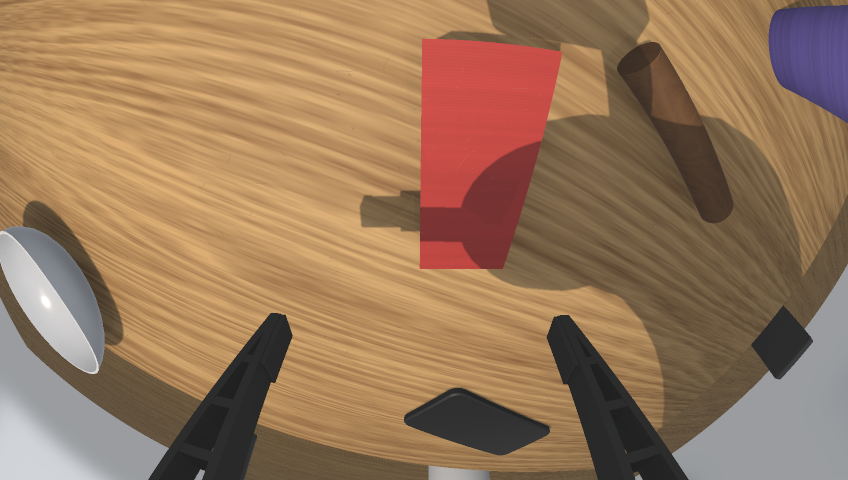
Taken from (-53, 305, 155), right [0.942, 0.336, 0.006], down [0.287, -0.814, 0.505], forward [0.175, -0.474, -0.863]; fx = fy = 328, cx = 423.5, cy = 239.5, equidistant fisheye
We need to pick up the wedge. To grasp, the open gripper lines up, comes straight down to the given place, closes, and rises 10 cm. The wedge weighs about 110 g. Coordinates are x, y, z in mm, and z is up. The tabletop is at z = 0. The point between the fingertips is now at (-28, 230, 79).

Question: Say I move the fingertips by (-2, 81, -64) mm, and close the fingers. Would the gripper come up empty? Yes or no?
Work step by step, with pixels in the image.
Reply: Open fingertips: (372, 69) and (580, 83)
Their height above the table: 15 mm
Way in: clear.
The fingers overlap it by 26 mm from their tips.
Width at the pads: 47 mm
Once gripped, the pads press on it head-on.
Weight: about 110 g
Center of mass: (476, 141), 31 mm horizontally from the middle of where it's gripped
The pads can hold that.
Answer: No
